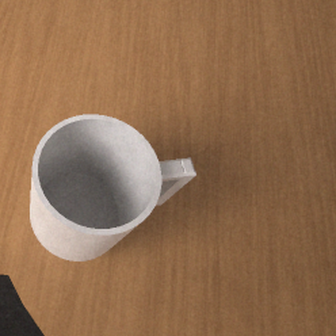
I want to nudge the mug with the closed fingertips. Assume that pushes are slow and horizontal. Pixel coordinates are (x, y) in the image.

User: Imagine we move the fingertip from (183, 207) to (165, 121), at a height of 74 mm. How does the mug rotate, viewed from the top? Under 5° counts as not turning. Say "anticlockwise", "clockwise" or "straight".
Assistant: anticlockwise
